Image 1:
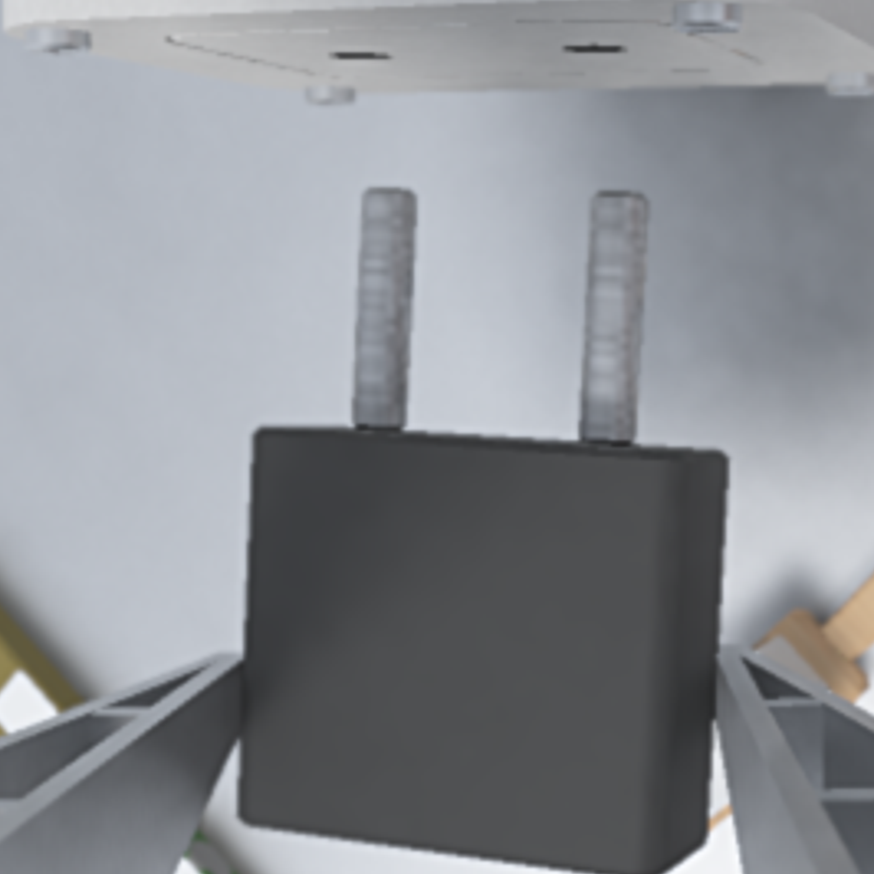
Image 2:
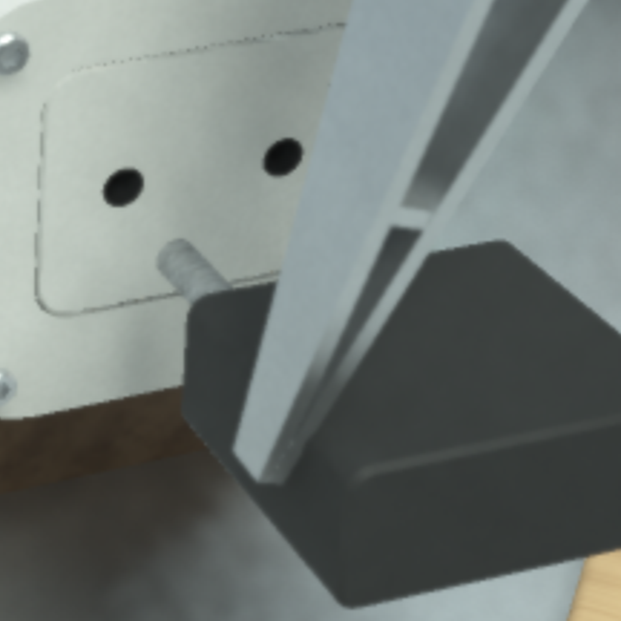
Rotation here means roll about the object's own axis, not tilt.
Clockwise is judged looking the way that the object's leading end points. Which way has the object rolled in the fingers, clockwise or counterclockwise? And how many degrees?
Counterclockwise, 19 degrees
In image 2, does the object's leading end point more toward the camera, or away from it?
Away
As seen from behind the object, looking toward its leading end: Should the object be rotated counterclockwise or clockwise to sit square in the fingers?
Clockwise
